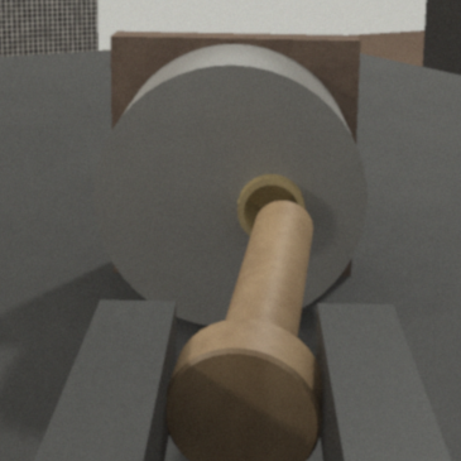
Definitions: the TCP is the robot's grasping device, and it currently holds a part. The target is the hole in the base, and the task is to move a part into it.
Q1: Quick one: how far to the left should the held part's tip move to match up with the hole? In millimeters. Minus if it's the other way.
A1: 2.2

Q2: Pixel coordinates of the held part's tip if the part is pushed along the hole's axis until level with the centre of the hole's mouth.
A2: [281, 202]

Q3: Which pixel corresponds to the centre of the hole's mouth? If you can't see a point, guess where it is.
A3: [271, 211]

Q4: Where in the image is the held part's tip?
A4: [283, 227]

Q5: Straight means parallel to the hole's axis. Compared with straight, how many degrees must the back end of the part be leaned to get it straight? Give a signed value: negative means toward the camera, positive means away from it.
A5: -5°

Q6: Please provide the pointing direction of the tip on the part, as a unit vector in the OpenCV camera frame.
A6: [0.13, -0.28, 0.95]

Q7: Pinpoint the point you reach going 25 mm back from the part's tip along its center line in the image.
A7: [268, 295]

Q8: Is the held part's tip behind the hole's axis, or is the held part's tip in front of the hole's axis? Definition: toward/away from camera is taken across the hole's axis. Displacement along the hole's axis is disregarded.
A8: in front

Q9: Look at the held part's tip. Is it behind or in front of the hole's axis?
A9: in front

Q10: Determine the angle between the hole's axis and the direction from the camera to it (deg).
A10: 19

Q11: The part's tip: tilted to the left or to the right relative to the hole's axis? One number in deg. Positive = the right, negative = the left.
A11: 8

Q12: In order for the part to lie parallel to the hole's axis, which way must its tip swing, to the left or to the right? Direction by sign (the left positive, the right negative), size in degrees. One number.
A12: 8

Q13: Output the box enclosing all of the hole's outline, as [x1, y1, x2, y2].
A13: [244, 185, 298, 237]
